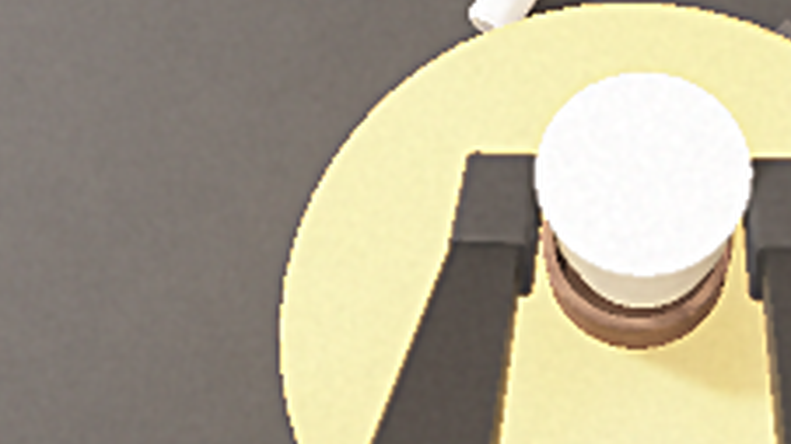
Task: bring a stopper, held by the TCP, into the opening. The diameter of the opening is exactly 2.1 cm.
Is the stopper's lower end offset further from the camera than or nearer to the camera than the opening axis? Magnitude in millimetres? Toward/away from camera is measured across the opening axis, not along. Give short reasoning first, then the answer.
Bottom at (642, 239), opening at (637, 237)
Gap along the axis ≈ 6.2 mm
Pushed straight in, it lands at (641, 251)
Its miss has a component of 14.3 px nearer to the camera
Scale that way ≈ 7.59 px/mm
Offset = 14.3 / 7.59 = 1.9 mm
So: Nearer, 1.9 mm
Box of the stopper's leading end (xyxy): [571, 172, 713, 307]
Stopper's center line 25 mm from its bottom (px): (643, 175)
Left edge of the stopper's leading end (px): (571, 237)
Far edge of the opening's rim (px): (638, 159)
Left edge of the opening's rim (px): (553, 236)
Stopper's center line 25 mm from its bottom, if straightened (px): (643, 175)
